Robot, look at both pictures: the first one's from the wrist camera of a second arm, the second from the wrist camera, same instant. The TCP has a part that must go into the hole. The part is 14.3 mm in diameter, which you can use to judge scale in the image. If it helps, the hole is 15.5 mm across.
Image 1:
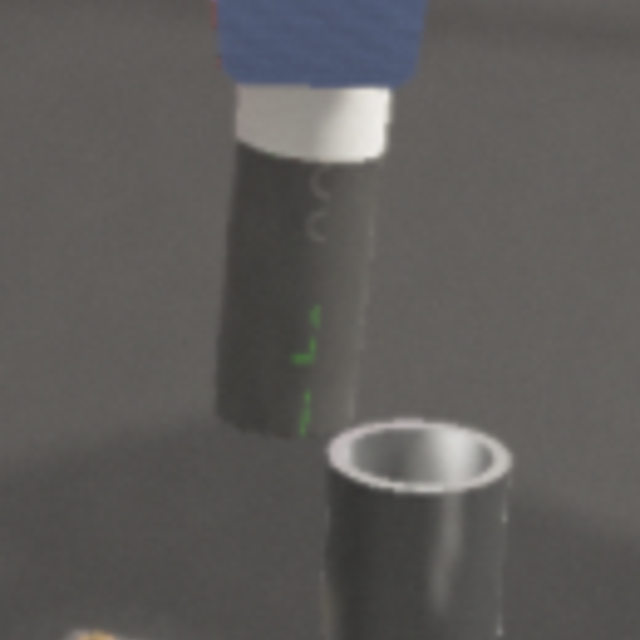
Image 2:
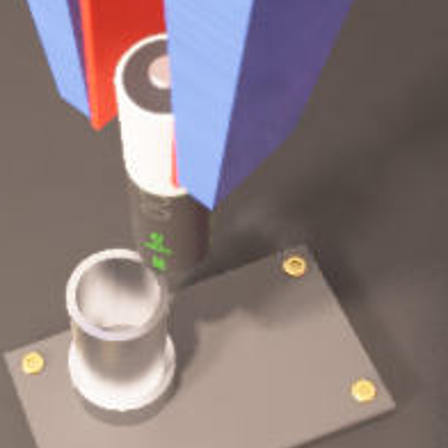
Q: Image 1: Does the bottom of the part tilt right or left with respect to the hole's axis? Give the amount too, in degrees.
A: left, 4 degrees
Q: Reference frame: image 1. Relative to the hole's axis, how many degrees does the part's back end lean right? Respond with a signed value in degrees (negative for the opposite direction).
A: +4
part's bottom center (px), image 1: (282, 414)
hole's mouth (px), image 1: (419, 455)
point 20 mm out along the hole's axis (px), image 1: (429, 272)
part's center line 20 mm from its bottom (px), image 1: (300, 227)
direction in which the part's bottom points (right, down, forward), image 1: [-0.15, 0.92, 0.35]
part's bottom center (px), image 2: (173, 237)
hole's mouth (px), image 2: (117, 294)
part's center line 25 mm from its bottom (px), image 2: (171, 168)
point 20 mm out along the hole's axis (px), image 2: (113, 241)
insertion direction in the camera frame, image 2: [0.09, 0.45, 0.89]
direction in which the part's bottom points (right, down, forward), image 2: [0.13, 0.40, 0.91]
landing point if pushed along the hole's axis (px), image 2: (173, 247)
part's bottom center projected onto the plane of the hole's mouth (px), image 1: (281, 450)
